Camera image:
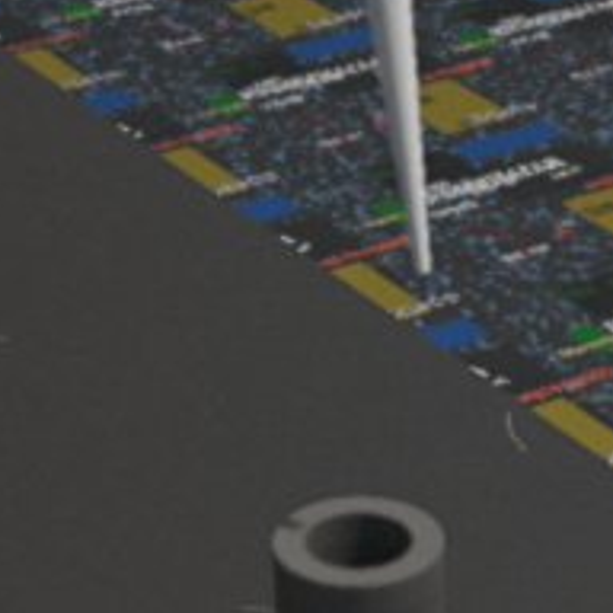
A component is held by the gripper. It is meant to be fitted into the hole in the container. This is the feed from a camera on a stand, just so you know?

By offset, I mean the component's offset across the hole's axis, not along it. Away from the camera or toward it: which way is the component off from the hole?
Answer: away
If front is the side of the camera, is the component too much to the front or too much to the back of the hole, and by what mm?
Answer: Too much to the back, 1.6 mm.
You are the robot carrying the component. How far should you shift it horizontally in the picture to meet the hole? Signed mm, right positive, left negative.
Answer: -6.3 mm
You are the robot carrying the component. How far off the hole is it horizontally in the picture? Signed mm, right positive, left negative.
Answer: +6.3 mm
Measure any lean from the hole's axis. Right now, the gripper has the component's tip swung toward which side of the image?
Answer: Right
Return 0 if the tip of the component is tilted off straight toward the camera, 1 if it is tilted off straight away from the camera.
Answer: 0
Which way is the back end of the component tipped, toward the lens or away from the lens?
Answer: Away from the lens
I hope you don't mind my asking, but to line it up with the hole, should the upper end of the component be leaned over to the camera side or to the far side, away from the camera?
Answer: Camera side
